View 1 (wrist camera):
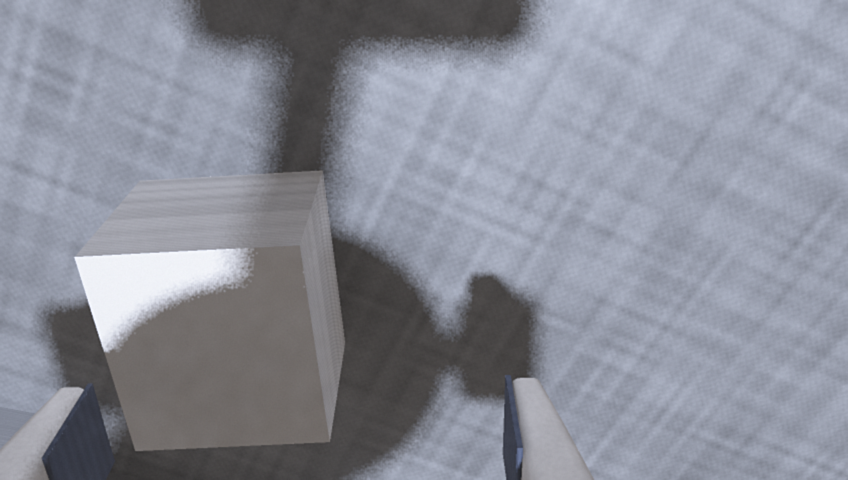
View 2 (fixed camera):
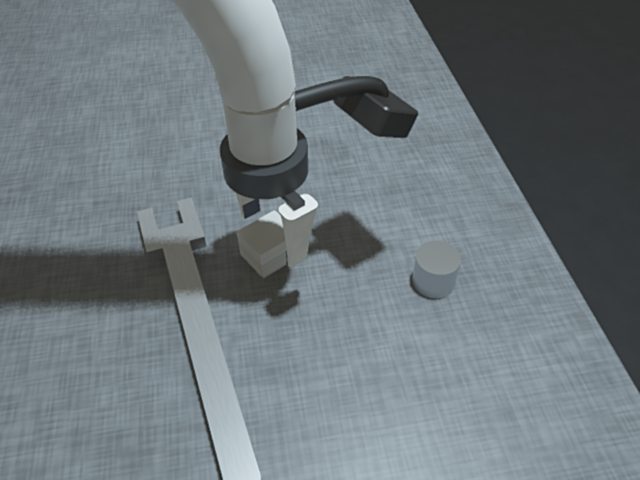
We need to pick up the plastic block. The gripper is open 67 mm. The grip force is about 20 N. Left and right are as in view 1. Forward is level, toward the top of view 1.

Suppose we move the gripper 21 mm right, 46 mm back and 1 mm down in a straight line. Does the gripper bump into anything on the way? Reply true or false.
false
